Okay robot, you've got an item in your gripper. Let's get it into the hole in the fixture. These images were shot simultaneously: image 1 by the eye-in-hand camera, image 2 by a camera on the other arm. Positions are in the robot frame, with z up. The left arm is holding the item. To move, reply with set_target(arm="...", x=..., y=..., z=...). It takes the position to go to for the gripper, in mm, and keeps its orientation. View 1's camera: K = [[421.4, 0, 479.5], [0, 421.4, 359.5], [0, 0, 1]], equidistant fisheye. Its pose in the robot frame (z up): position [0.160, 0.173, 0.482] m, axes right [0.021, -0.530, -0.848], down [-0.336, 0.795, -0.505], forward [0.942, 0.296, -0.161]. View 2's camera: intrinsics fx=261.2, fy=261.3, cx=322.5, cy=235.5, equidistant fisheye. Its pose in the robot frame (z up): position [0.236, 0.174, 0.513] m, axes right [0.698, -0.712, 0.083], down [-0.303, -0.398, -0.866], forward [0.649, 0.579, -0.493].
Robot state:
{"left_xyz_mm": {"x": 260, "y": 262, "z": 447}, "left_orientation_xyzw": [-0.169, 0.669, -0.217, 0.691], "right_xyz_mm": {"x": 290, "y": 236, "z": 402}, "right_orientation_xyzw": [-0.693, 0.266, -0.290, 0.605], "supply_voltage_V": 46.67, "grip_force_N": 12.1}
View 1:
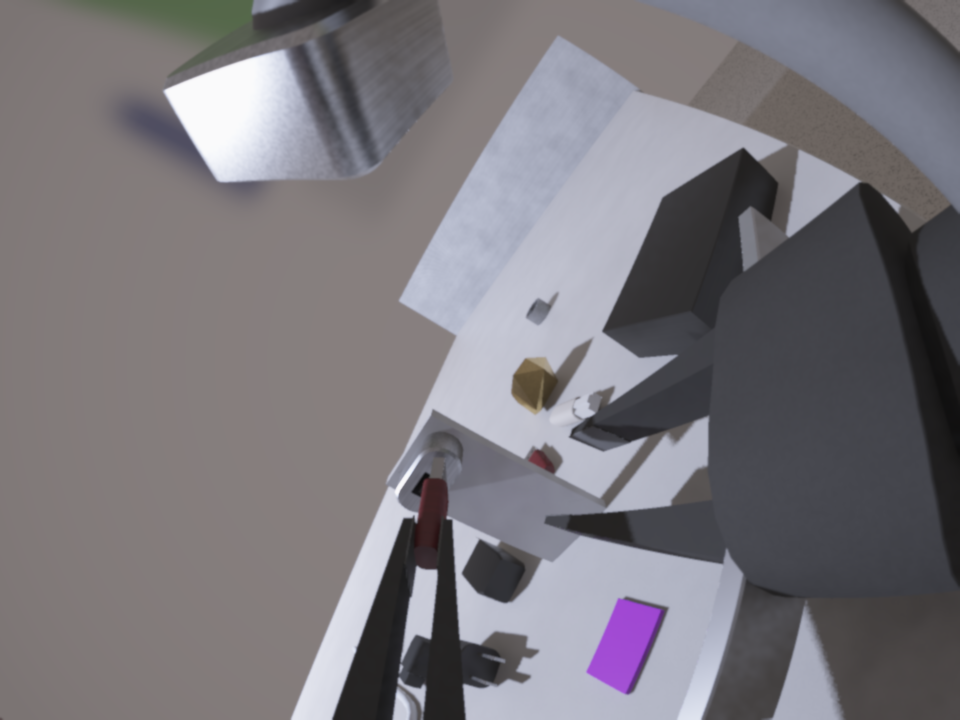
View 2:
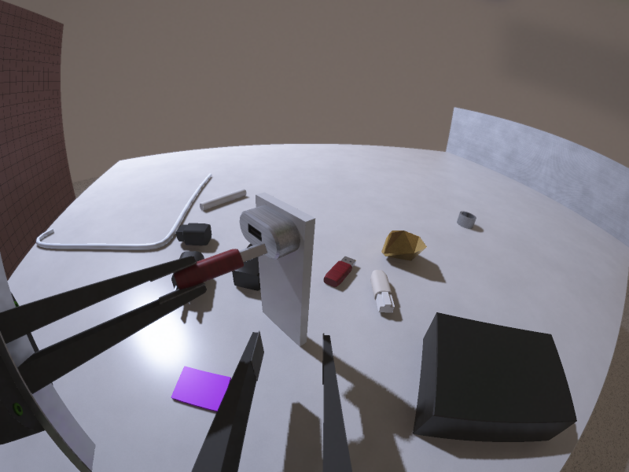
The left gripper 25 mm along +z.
set_target(arm="left", x=260, y=262, z=472)
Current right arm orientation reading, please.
[-0.693, 0.266, -0.290, 0.605]
